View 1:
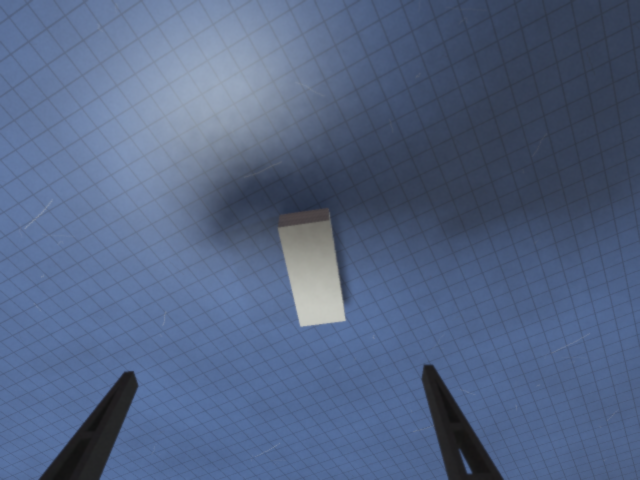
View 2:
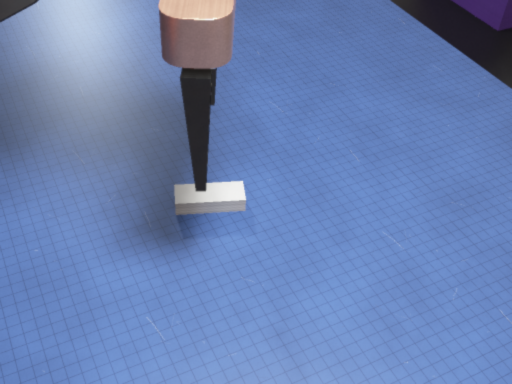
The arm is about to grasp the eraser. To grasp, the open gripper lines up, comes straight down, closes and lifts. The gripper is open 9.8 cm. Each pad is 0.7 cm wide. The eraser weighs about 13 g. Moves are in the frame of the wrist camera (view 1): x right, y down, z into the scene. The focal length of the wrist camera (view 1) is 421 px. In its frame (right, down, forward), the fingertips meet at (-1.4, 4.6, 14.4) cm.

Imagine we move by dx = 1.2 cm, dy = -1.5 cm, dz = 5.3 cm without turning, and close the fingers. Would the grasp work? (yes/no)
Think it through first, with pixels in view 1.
Open fingertips: (210, 308) and (419, 304)
Their height above the table: 1.9 cm
Way in: clear.
Between the pads: nothing. They close 0.6 cm short of it.
Answer: no

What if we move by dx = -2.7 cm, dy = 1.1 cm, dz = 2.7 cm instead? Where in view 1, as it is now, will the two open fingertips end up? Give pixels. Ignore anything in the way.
(99, 383) and (340, 378)

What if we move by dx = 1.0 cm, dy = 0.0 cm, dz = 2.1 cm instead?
(185, 361) and (435, 355)
